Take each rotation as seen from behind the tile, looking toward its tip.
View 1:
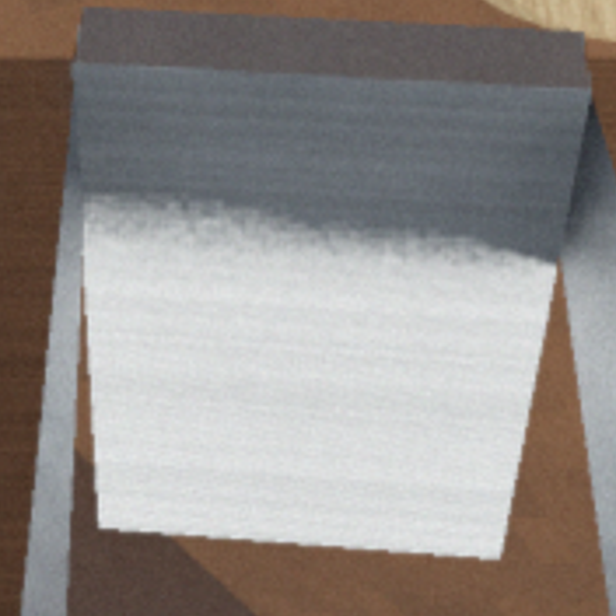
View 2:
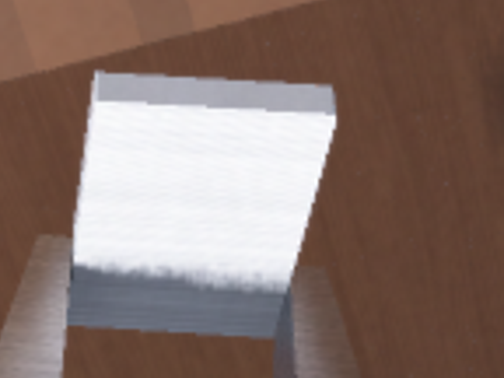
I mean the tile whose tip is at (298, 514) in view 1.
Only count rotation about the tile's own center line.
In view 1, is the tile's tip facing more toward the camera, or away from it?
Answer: away
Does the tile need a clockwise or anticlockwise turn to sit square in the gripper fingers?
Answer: anticlockwise
